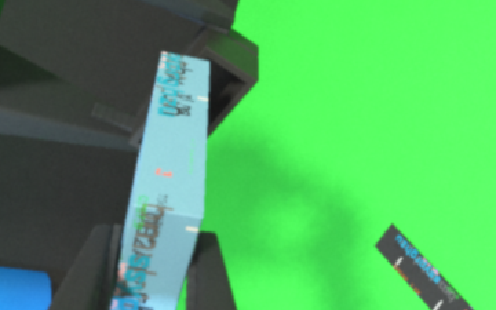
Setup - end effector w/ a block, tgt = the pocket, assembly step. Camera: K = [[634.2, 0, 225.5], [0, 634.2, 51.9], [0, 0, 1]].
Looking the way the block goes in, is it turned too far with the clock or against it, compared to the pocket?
Against it

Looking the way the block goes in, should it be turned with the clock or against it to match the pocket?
With it

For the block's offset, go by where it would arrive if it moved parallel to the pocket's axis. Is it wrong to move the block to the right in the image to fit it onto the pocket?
No

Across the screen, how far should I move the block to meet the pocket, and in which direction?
5.2 mm to the right

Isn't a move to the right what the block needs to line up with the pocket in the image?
Yes

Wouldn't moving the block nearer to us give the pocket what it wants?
No

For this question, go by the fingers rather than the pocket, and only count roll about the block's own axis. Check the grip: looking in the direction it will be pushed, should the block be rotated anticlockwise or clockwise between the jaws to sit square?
It should be rotated anticlockwise between the jaws.

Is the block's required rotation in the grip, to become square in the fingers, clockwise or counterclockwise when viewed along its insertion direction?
Counterclockwise

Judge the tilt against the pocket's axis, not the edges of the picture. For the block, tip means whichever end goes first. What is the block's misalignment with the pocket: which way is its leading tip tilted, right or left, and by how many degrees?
Left, 3 degrees

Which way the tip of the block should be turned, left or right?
It should be turned to the right.
